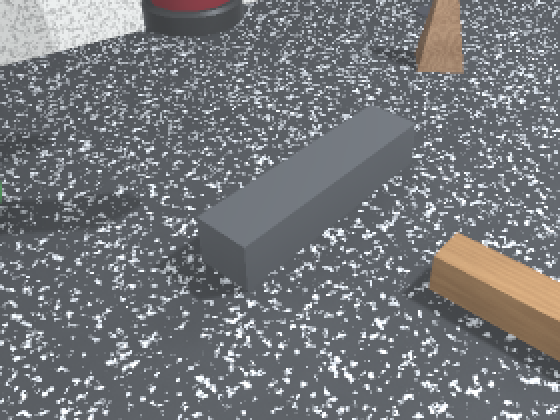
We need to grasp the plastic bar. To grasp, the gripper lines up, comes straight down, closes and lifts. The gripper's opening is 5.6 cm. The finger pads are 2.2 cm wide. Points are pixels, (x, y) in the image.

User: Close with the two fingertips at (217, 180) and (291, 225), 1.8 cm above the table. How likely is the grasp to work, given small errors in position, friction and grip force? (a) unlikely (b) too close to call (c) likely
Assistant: a
